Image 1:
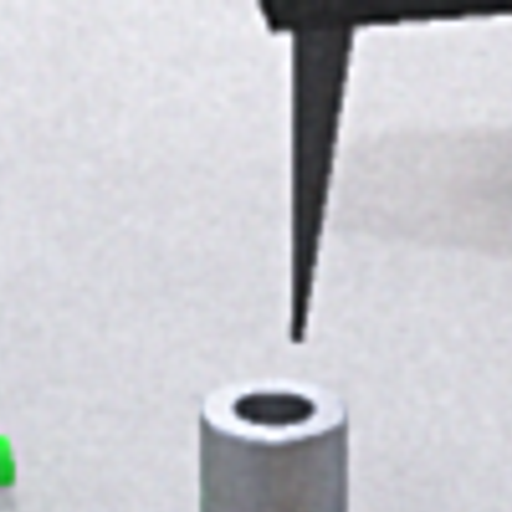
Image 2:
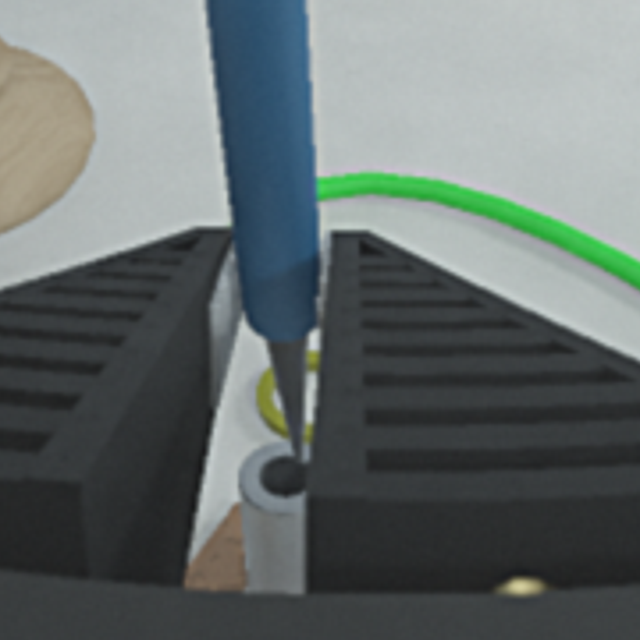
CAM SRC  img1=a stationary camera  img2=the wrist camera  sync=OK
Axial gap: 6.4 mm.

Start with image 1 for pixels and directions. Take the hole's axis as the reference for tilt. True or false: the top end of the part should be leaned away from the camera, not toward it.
True

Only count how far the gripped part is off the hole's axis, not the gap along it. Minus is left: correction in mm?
-2.2 mm

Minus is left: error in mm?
2.2 mm

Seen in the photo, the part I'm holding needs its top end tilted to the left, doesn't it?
Yes

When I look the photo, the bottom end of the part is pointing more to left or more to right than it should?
left

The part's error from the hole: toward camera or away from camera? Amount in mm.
Away from camera, 1.6 mm.

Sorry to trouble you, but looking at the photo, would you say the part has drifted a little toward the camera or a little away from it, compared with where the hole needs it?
away

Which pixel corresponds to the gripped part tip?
(296, 340)

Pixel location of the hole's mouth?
(274, 408)

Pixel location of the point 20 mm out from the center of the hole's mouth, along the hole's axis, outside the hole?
(275, 209)

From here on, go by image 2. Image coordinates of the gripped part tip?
(299, 460)

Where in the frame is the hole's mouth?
(286, 476)

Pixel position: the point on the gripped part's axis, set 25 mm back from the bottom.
(289, 362)

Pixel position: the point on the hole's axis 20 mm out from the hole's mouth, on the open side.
(282, 394)

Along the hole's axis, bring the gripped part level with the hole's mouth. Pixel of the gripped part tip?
(300, 484)

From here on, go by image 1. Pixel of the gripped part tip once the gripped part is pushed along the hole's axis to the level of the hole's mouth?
(296, 402)
